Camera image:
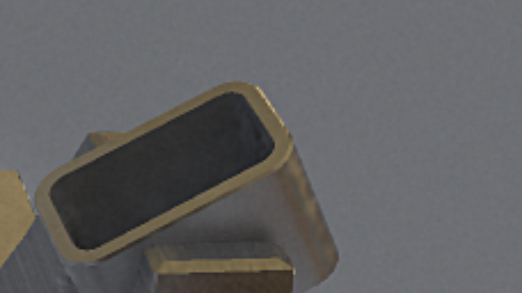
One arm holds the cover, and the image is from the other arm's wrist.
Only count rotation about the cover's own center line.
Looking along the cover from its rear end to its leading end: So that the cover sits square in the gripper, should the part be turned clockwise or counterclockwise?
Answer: Counterclockwise
